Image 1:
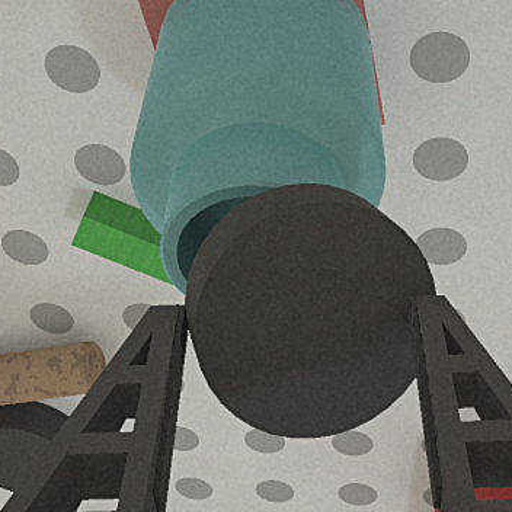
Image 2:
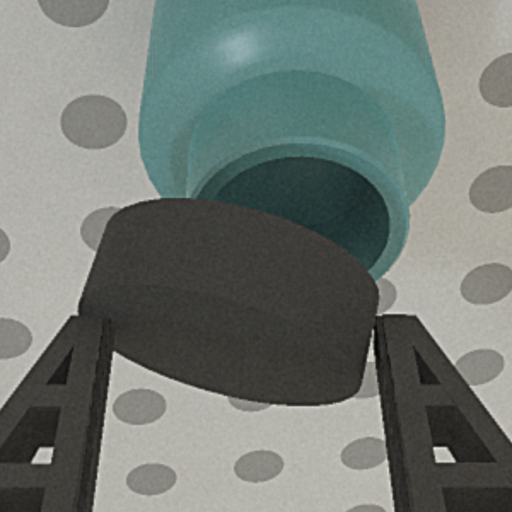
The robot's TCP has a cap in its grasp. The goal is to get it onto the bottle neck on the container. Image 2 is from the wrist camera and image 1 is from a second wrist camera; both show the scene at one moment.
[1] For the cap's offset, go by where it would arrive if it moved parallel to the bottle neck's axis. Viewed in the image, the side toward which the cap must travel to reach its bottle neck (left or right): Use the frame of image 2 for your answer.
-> Right

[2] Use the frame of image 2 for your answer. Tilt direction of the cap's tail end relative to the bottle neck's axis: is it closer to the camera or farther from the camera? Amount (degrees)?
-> 23.2 degrees farther

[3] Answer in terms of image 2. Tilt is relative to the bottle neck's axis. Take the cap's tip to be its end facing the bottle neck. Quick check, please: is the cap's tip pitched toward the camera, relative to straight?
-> Yes

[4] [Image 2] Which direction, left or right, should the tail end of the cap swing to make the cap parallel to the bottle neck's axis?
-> right

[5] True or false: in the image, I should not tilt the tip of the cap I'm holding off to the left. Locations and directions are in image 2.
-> False

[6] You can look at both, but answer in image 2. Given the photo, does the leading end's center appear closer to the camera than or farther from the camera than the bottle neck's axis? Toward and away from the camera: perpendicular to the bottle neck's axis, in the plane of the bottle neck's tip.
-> closer

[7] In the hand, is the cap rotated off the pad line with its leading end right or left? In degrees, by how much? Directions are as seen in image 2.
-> 14.5 degrees right
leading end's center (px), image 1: [300, 295]
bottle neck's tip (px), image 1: [253, 256]
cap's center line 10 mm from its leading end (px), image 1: [317, 320]
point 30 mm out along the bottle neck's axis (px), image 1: [245, 410]
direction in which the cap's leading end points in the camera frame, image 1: [-0.23, -0.21, 0.95]
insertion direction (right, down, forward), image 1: [0.00, -0.60, 0.80]
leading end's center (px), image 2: [240, 268]
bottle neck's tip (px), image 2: [297, 230]
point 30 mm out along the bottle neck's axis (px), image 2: [308, 409]
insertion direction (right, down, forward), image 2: [0.00, -0.60, 0.80]
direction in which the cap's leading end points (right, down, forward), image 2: [0.25, -0.84, 0.48]
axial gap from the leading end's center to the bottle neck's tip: 8 mm
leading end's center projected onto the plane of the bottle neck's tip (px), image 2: [241, 225]
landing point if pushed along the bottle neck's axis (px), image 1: [300, 259]

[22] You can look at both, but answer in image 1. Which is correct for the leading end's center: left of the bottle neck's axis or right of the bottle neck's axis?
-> right

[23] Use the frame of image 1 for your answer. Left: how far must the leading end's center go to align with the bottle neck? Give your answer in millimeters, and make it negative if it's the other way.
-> 7
